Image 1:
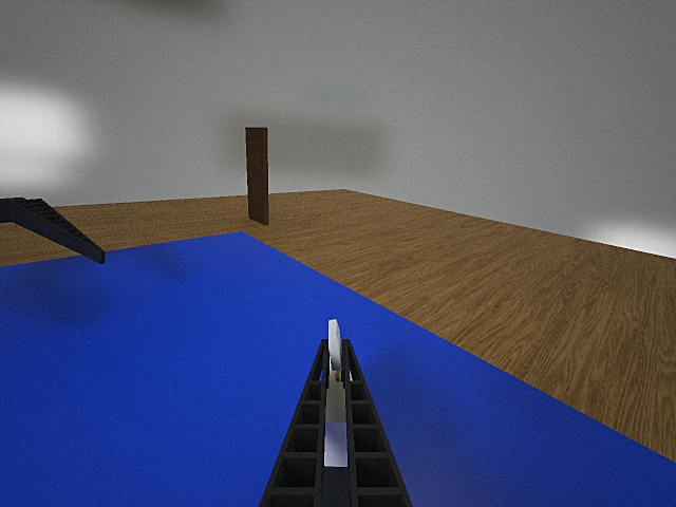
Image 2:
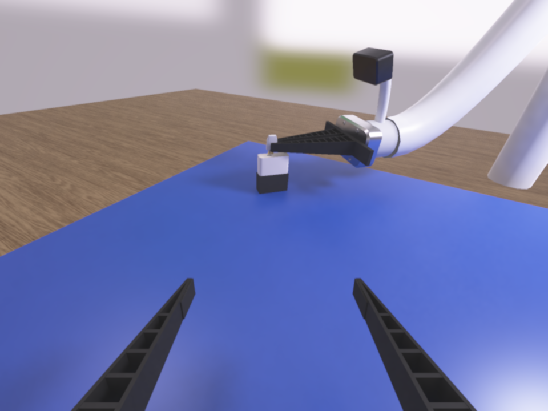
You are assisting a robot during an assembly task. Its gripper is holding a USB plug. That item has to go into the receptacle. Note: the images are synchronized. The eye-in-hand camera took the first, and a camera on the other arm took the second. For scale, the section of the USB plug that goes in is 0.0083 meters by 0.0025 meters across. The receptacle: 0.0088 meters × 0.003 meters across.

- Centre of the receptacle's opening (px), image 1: (339, 375)
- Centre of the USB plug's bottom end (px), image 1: (338, 372)
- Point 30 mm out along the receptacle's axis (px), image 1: (344, 323)
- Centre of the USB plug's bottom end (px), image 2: (270, 153)
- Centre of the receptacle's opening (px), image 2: (270, 155)
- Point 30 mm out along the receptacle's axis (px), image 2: (270, 133)
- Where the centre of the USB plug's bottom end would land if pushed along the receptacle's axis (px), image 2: (270, 155)
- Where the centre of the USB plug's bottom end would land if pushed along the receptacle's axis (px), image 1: (338, 375)
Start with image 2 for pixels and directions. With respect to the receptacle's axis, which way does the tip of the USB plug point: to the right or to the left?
Left
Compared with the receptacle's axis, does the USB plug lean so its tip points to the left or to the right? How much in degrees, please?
3° left
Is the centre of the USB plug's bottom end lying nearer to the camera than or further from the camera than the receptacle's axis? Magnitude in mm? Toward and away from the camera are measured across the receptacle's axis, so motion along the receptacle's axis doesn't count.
0.6 mm nearer
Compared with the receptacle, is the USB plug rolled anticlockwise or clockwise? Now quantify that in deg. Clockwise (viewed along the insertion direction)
0°
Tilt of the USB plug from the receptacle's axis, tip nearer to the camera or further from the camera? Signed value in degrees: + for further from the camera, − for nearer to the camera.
9
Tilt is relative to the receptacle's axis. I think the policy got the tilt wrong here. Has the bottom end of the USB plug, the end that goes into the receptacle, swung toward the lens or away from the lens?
away
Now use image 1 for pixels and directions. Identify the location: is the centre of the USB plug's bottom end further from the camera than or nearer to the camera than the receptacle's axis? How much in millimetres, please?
0.5 mm nearer
